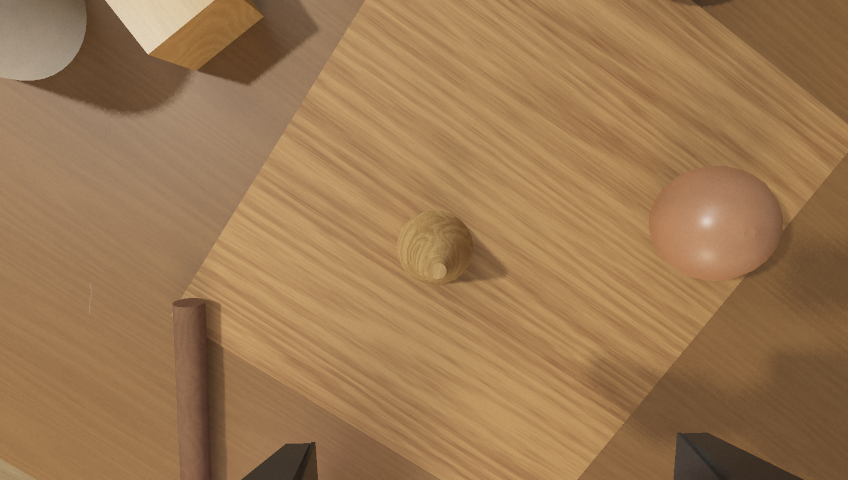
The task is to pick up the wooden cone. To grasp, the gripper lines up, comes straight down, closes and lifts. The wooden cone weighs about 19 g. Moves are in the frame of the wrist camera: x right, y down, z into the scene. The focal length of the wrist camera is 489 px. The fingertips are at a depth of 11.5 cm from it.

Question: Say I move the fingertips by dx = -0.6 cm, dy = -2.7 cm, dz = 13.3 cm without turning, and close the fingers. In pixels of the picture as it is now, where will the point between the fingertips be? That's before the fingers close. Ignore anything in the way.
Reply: [445, 290]

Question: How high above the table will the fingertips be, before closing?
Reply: 3.4 cm

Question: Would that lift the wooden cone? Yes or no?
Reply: No

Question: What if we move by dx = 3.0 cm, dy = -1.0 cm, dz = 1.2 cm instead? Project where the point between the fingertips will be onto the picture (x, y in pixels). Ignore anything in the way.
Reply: [603, 405]

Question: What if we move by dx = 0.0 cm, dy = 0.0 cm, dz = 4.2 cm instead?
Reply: [476, 403]
